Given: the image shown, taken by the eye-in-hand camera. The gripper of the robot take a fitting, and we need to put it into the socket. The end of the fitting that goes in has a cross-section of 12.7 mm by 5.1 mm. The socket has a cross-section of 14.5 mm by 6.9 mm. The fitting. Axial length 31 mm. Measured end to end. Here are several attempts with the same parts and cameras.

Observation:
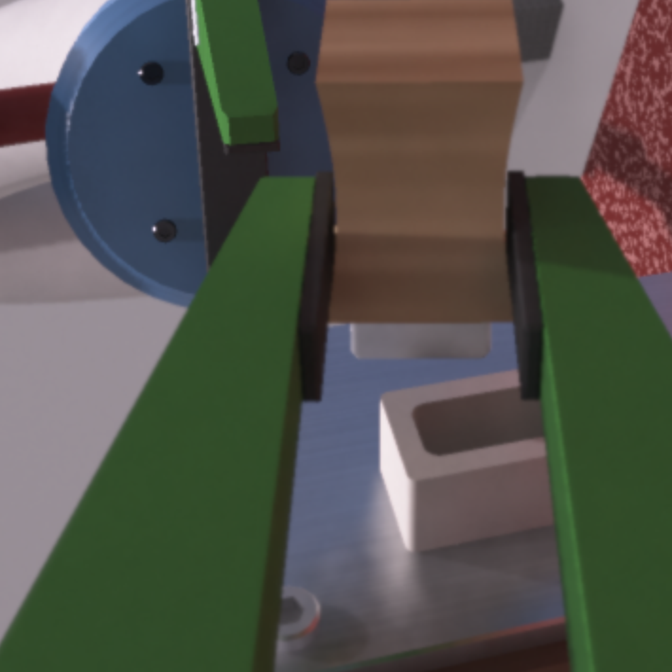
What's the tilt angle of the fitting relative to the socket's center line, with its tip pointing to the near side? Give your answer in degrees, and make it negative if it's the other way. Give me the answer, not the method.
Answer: 1

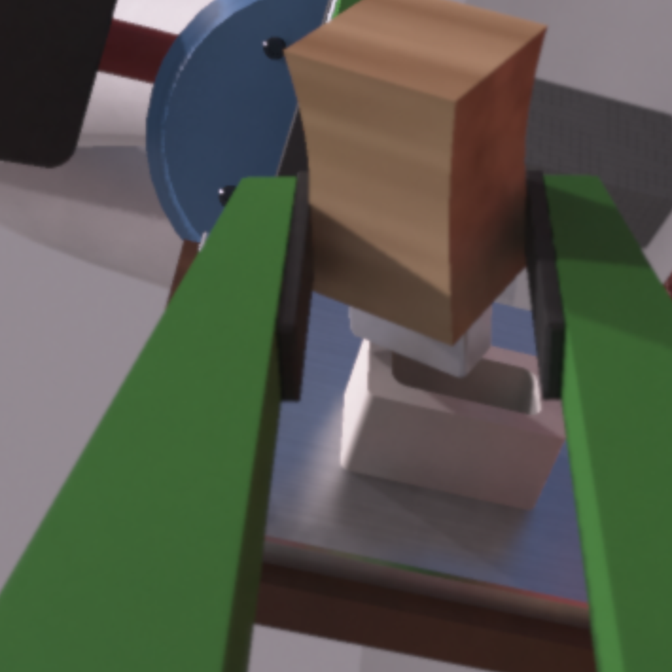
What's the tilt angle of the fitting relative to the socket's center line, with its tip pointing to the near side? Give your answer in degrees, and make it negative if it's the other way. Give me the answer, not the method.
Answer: -6

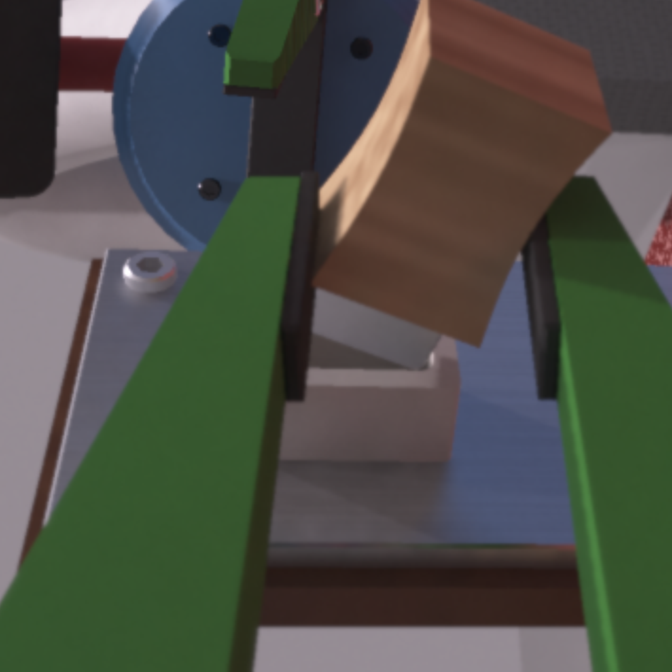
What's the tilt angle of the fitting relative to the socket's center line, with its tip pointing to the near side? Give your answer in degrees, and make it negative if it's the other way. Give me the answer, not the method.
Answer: 2

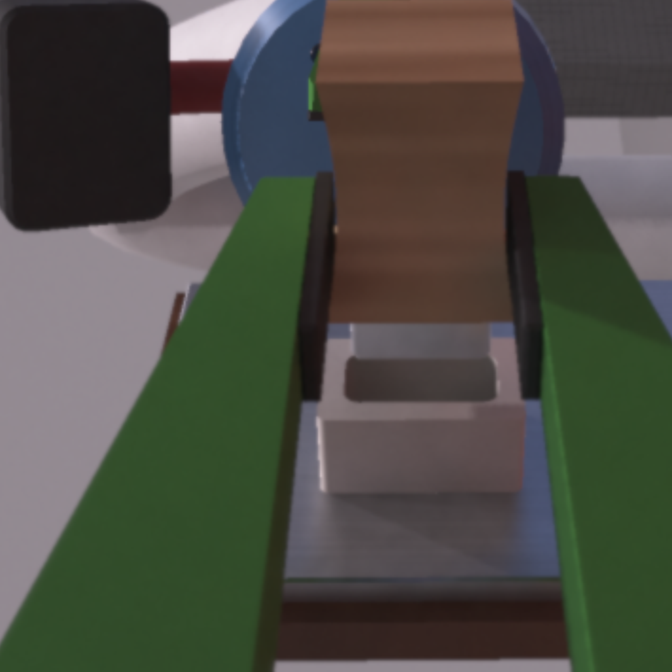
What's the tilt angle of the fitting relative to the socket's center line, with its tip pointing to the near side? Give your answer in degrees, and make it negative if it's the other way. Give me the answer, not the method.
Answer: 0
